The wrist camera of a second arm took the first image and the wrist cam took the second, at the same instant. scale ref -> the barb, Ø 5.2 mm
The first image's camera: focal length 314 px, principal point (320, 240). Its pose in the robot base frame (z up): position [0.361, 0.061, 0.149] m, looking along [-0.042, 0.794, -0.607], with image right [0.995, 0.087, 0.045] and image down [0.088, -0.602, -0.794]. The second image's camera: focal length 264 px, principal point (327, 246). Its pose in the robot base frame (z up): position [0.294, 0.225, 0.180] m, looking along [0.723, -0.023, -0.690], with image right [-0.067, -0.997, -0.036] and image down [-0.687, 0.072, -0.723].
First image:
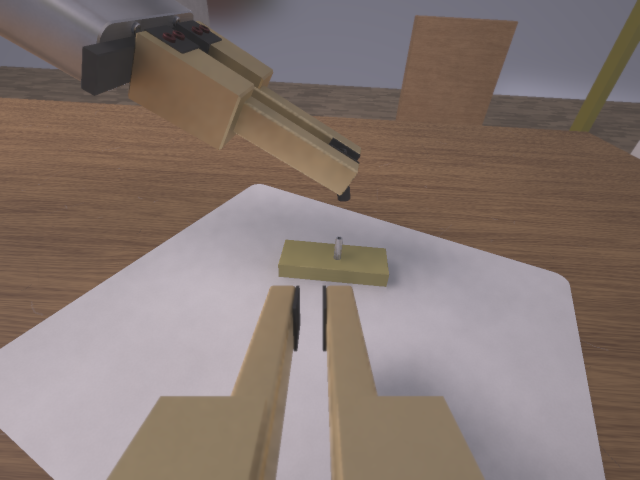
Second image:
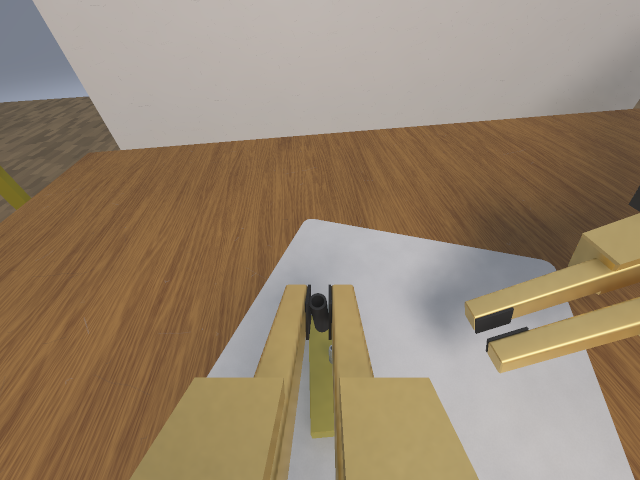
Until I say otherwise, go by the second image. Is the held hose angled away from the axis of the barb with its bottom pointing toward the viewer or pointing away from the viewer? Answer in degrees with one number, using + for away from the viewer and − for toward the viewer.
+10
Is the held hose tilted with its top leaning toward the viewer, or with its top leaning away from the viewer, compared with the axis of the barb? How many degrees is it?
10 degrees toward
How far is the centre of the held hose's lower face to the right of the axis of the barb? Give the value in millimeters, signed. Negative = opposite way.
-4.9
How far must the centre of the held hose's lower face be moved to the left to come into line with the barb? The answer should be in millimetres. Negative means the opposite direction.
-4.9
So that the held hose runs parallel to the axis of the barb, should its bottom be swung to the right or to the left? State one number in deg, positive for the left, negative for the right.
+2
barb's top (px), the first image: (339, 238)
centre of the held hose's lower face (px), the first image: (344, 198)
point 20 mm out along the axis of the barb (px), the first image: (342, 211)
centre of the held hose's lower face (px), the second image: (322, 325)
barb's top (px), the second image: (332, 348)
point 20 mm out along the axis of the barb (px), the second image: (331, 331)
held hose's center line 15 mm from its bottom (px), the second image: (320, 314)
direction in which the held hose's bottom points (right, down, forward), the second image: [0.05, 0.59, 0.81]
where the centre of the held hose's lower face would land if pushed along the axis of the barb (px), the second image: (324, 347)
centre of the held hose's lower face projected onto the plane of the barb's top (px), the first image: (340, 233)
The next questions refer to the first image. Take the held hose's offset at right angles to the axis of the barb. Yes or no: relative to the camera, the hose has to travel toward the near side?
Yes
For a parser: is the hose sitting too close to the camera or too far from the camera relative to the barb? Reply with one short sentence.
It is too far from the camera.
